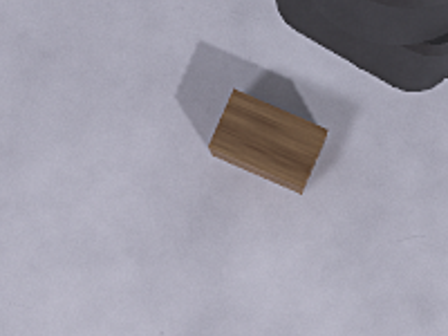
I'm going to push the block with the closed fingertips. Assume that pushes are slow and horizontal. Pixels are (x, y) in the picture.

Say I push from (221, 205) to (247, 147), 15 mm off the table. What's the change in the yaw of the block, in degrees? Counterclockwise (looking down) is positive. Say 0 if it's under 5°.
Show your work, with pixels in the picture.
In the picture, it goes mostly up.
The center of mass is at (268, 142).
The push's line passes left of the center of mass.
Pushing up, left of the center of mass, turns it clockwise.
Answer: -13
